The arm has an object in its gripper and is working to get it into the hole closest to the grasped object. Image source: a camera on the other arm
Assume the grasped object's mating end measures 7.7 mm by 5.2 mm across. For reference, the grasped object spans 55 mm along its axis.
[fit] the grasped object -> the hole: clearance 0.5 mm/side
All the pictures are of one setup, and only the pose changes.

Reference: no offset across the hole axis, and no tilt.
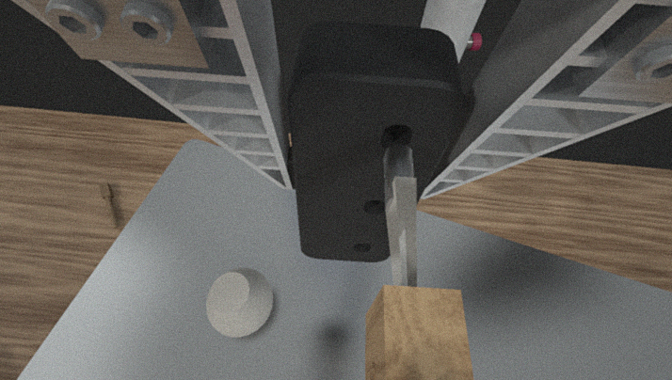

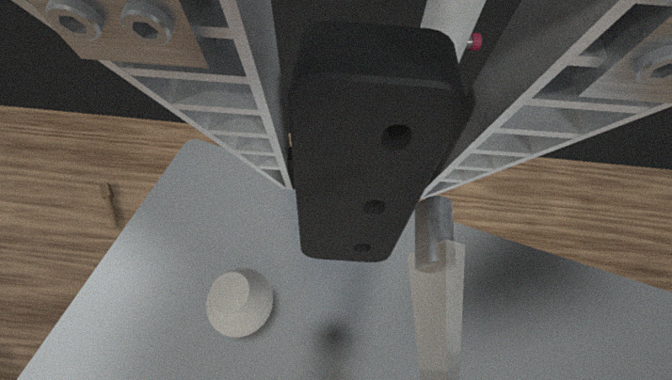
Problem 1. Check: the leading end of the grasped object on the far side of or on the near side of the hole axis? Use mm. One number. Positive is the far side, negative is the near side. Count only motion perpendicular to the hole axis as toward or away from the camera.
1

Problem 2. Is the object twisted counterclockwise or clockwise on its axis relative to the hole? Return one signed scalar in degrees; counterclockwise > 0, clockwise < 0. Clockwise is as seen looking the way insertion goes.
-22
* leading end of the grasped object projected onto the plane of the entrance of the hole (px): (425, 139)

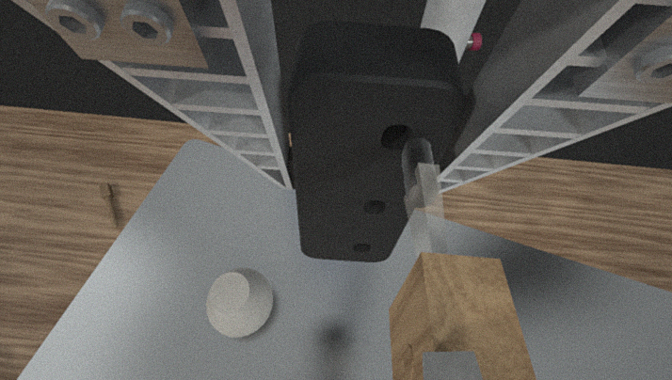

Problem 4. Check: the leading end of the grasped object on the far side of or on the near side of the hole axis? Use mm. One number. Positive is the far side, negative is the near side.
1

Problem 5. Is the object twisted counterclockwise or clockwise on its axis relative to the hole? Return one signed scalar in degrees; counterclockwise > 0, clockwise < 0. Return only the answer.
-2
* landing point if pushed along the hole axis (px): (414, 138)

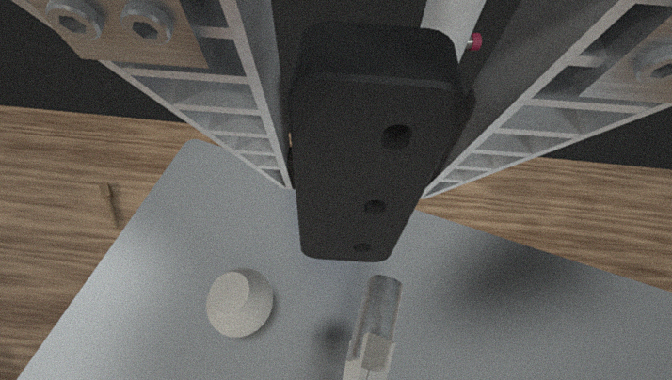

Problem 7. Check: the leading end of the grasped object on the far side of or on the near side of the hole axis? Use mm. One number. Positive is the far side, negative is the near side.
-2

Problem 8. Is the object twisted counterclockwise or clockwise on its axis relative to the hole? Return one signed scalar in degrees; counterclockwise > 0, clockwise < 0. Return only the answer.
-9
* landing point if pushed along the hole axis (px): (380, 133)

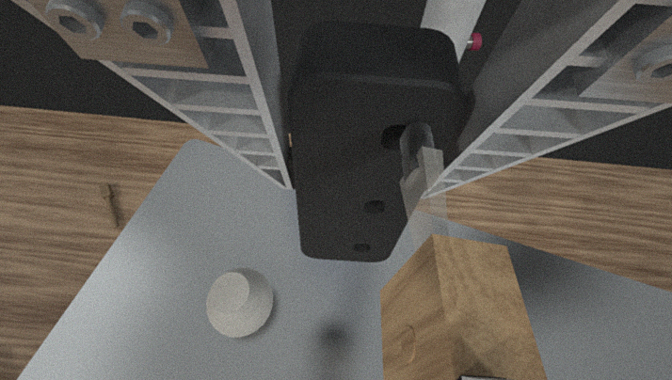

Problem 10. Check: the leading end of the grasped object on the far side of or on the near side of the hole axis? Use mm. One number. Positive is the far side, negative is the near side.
-2

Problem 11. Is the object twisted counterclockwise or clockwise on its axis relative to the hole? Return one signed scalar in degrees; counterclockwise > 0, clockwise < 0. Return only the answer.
-10
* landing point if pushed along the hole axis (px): (414, 130)
